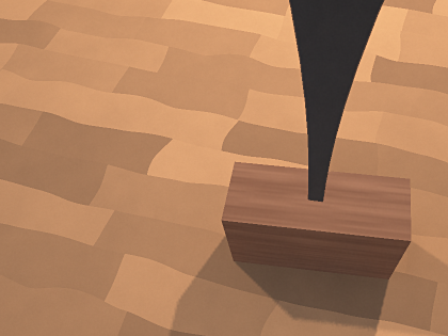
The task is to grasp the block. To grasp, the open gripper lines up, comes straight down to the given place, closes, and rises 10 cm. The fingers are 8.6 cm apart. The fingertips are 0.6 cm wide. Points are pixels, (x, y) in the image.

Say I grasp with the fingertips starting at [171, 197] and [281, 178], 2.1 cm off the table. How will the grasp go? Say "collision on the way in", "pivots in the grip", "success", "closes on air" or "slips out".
closes on air
